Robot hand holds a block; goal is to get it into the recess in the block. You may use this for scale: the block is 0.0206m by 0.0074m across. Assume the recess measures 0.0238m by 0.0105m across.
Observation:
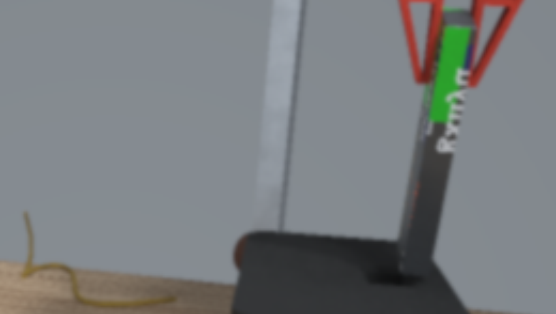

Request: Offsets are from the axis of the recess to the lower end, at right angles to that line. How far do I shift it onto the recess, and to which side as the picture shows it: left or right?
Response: 6.0 mm to the left
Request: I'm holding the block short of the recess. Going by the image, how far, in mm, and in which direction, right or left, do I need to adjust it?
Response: 6.0 mm, left
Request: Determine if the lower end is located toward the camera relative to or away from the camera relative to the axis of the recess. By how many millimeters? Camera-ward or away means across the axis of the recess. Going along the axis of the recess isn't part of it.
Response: Hard to tell from this view: somewhere between 3.0 mm toward and 11.0 mm away. A closer look or another angle would help.
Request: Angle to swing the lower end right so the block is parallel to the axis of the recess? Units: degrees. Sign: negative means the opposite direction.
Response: 2
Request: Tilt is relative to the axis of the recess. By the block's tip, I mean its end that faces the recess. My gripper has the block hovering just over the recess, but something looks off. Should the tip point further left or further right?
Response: Further right.
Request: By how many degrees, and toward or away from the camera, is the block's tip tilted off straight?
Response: 13 degrees, away from the camera.
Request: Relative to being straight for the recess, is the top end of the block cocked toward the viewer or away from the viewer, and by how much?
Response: Toward the viewer, 13°
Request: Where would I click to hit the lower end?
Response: [412, 260]
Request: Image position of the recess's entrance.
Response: [387, 275]
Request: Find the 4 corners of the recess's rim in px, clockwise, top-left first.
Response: [365, 266], [403, 269], [412, 286], [370, 282]
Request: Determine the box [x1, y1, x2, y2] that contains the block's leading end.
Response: [396, 244, 429, 277]
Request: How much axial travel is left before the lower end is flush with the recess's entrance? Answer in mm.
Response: 4.3 mm
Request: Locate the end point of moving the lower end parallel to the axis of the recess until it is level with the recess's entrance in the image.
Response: [410, 276]
